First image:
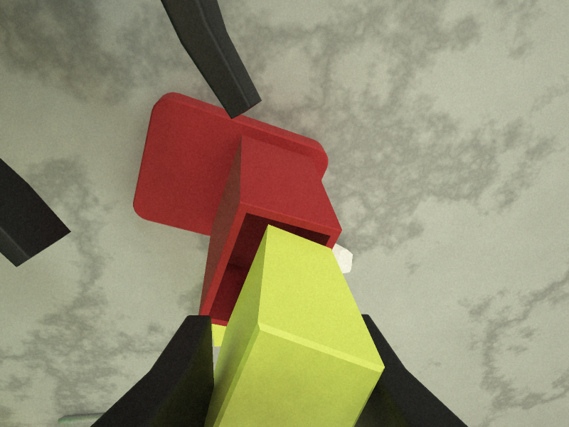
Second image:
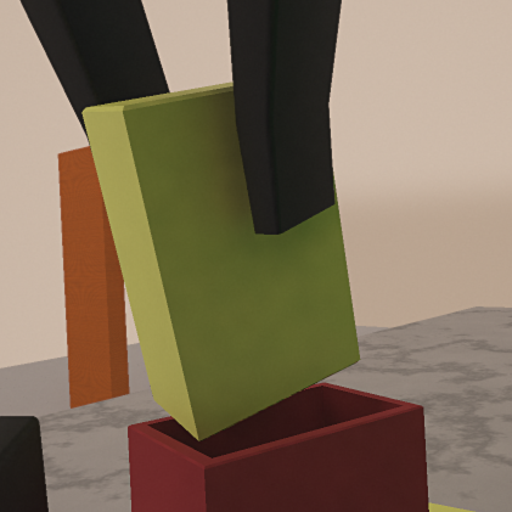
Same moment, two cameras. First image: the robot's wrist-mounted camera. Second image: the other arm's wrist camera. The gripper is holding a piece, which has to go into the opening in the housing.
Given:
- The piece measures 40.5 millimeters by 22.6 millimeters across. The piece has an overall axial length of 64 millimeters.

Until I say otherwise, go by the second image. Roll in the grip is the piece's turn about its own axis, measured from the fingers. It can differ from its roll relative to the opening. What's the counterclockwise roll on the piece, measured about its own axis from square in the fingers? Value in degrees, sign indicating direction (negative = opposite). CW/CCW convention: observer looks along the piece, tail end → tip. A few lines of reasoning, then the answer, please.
Across its tip, its midline runs from (179, 420) to (328, 349)
Square in the fingers, that would run from (200, 431) to (306, 343)
So it's rolled about 22° clockwise
So: -22

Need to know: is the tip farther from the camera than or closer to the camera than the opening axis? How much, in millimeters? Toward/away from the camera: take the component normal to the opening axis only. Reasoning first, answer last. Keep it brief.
The second image: tip at (259, 382), opening at (277, 415)
The first image: tip at (277, 288), opening at (265, 278)
Let g be the gap along the axis, d the offset away from the second image's camera, and s the offset to the right in the second image
s ≈ -3.7 mm
In the second image it looks 7.3 mm out along the axis: 0.97 g + 0.26 d = 7.3
In the first image it looks 3.6 mm across the axis (right is positive): 0.58 d - 0.81 s = 3.6
Solving: g = 7.2 mm, d = 1.0 mm
So: Farther, 1.0 mm

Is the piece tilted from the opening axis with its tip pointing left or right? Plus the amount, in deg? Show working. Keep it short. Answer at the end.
Tip at (259, 382)
50 mm back along its center line: (216, 162)
If it were straight, that would be at (247, 158)
The difference has a component of 29.4 px left
At about 4.76 px/mm, that's 29.4 / 4.76 = 6.2 mm
Its tail end leans asin(6.2 / 50) = 7° that way, so its tip points right
So: Right, 7°

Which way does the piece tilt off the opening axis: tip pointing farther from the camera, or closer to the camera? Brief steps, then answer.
If it were straight, the piece would be seen about 78° from end-on
It's seen about 62° from end-on
Its tail end leans 78 - 62 = 16° closer to the camera, so its tip points farther from the camera
So: Farther

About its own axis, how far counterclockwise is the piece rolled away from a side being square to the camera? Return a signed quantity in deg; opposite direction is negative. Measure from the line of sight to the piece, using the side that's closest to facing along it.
26

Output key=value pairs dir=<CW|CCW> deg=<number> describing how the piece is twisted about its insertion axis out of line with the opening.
dir=CW deg=2

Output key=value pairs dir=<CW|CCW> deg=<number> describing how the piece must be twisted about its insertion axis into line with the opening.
dir=CCW deg=2
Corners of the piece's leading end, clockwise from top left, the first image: (269, 226), (327, 249), (284, 346), (228, 326)
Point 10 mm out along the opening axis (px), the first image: (267, 297)
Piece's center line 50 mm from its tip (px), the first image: (276, 388)
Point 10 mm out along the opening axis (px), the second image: (275, 370)
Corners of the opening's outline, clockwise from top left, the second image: (146, 424), (322, 385), (403, 405), (211, 458)
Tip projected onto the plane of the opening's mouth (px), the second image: (260, 415)
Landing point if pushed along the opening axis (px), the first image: (275, 275)

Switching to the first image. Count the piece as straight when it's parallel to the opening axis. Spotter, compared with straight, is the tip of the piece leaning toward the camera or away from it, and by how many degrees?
Away from the camera, 17°

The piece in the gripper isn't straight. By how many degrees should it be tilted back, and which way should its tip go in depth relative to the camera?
17°, tip toward the camera

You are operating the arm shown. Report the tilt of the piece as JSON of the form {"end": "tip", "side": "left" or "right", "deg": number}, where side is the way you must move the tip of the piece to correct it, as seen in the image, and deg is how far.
{"end": "tip", "side": "left", "deg": 3}

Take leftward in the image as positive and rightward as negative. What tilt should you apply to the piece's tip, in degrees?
3°
